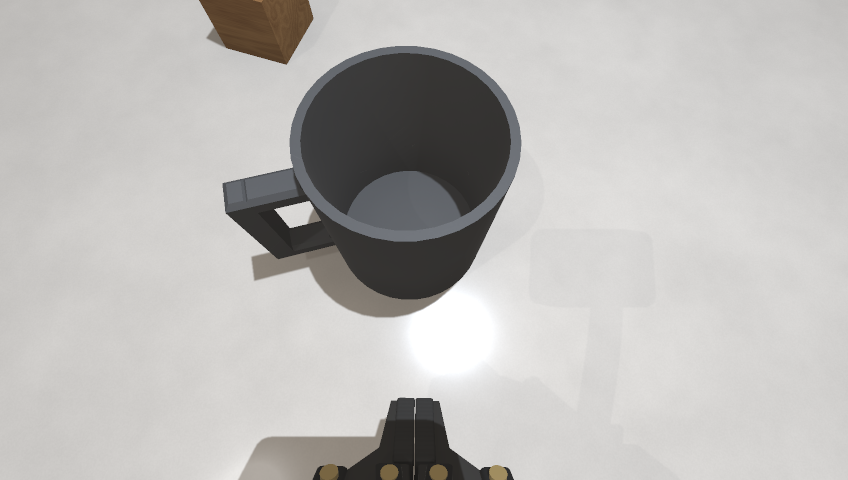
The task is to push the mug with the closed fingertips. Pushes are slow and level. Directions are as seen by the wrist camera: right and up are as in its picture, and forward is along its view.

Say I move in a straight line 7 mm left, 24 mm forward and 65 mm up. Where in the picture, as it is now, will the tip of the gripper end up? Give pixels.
(397, 224)

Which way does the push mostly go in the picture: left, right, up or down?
up

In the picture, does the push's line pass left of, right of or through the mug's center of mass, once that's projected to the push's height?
Through it

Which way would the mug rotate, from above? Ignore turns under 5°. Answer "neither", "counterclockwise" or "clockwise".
neither

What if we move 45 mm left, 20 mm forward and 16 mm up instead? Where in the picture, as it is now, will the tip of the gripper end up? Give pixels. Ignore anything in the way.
(298, 351)

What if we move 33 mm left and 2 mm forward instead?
(316, 415)

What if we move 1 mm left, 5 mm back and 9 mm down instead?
(410, 453)

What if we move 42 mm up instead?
(414, 291)

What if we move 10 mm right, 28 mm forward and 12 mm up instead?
(440, 357)

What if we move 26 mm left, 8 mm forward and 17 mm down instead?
(342, 455)

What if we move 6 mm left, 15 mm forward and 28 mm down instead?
(399, 475)
